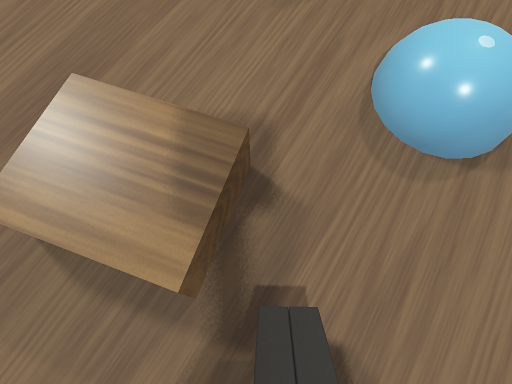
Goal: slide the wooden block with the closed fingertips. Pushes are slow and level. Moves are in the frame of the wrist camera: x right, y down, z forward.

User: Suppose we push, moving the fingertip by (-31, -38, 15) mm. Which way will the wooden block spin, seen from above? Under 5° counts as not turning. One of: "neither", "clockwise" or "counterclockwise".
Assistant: counterclockwise

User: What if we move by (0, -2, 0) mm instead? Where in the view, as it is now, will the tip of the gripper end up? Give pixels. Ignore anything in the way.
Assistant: (287, 317)

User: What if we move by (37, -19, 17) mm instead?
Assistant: (380, 256)

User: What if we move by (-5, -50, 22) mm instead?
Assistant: (269, 176)

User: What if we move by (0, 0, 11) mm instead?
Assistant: (284, 311)
